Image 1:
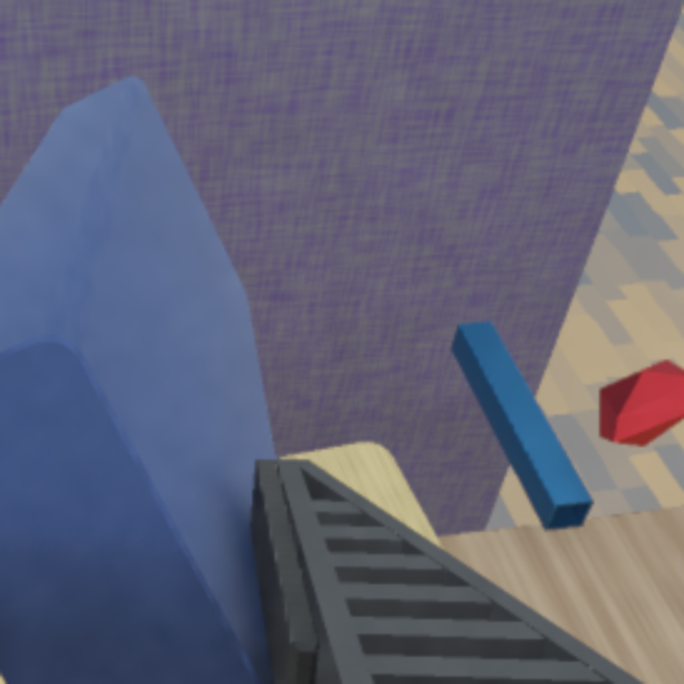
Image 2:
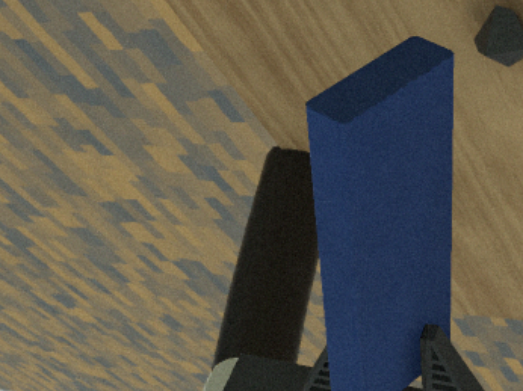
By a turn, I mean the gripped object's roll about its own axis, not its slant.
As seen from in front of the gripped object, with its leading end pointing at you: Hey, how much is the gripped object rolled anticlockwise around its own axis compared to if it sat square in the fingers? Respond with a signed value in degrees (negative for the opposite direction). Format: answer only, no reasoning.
-28
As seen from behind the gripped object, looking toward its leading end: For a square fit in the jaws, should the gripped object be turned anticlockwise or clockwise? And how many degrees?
28 deg clockwise
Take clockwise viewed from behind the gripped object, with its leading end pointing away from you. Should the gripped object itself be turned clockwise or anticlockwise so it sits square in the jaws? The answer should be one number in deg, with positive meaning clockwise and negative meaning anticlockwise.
28
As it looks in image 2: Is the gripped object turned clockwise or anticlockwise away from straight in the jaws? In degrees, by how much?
28 deg clockwise
